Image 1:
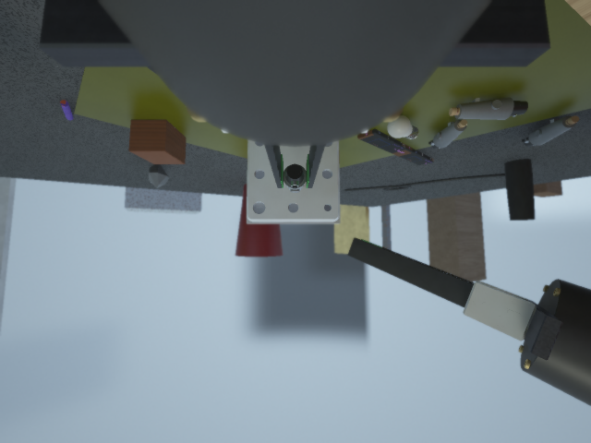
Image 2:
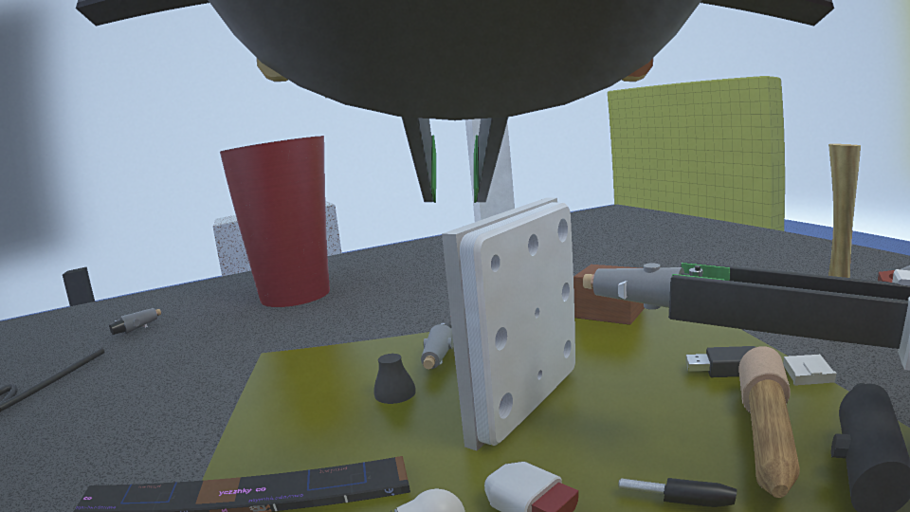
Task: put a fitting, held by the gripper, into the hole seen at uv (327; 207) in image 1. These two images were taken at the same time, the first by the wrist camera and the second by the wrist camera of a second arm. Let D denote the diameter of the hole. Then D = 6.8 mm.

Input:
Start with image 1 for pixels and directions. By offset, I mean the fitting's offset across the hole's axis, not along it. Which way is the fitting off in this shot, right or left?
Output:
It's off to the left.
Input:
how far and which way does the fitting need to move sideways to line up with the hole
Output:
29.5 mm right
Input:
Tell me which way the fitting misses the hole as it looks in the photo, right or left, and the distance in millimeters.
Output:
Left, 29.5 millimeters
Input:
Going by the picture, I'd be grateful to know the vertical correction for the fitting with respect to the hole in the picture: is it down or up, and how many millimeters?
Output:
Down, 13.7 mm
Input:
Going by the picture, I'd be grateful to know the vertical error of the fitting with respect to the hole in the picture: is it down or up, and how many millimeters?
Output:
Up, 13.7 mm
